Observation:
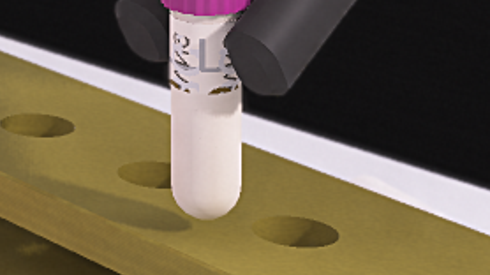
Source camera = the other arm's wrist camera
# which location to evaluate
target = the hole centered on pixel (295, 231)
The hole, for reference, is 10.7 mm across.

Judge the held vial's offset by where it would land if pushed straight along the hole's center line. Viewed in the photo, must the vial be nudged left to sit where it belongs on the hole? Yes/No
No

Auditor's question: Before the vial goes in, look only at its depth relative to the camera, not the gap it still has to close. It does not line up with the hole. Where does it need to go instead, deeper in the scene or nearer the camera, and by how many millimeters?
Deeper in the scene, 3.6 mm

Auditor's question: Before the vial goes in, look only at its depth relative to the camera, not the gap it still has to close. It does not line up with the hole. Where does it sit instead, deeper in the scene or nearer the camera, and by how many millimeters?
Nearer the camera, 3.6 mm

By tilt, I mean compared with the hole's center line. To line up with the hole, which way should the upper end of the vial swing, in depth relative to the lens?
Away from the lens

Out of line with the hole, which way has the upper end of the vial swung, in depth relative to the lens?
Toward the lens

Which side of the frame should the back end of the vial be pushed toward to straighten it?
Right
